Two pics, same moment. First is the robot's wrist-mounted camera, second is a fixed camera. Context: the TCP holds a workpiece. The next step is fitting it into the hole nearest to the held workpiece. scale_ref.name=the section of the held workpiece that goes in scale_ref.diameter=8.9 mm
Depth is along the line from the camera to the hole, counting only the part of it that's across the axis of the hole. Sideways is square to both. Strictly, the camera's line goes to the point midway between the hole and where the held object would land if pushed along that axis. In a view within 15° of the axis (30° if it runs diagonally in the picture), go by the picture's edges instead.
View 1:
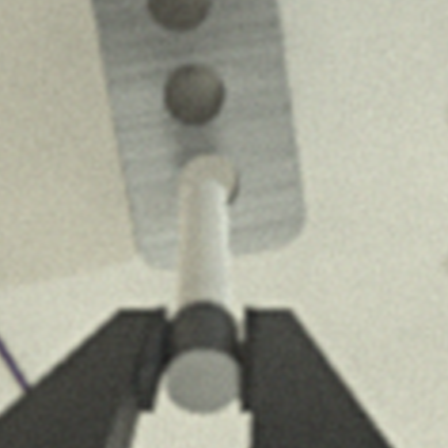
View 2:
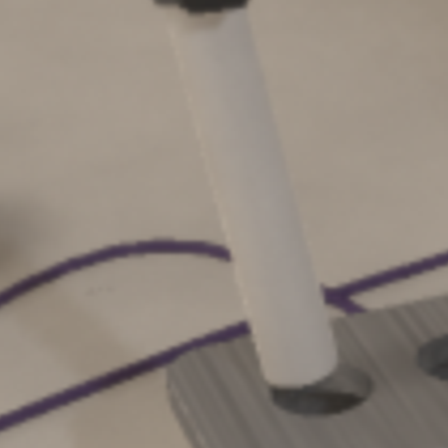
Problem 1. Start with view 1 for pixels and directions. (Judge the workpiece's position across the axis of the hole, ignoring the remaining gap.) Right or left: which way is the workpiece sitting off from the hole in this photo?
left
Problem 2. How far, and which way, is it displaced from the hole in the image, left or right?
2.1 mm left
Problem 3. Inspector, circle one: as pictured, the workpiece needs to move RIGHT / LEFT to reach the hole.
Right
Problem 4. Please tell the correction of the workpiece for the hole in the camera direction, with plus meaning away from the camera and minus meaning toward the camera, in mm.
-1.1 mm
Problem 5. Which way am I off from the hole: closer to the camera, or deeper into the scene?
Deeper into the scene.
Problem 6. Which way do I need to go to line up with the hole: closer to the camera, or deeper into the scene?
Closer to the camera.
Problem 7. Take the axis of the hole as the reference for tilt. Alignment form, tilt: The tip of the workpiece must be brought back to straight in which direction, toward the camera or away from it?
The tip must be brought back 4.8° away from the camera.
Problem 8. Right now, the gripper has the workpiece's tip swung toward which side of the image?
Right
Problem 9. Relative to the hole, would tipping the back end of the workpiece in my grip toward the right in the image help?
Yes
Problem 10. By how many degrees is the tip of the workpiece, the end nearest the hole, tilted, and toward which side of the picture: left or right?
10.3° to the right
